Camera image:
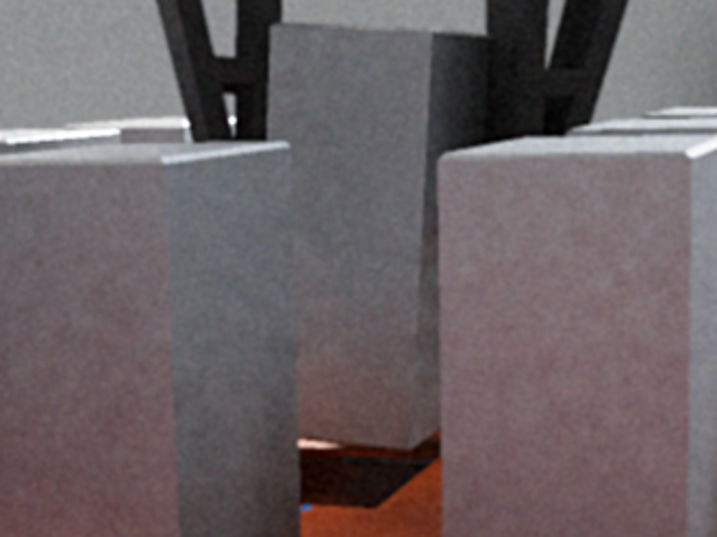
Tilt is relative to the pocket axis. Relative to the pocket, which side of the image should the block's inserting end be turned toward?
Right
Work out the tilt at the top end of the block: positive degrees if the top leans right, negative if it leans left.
+3.8°
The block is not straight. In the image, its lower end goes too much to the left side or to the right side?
left
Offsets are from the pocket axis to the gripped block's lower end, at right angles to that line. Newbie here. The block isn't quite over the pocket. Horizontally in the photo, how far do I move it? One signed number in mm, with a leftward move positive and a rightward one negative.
+5 mm
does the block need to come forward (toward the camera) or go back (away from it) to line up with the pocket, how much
forward, 10 mm
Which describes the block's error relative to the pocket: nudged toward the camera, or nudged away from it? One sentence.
It's nudged away from the camera.
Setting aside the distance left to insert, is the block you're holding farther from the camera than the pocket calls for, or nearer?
Farther
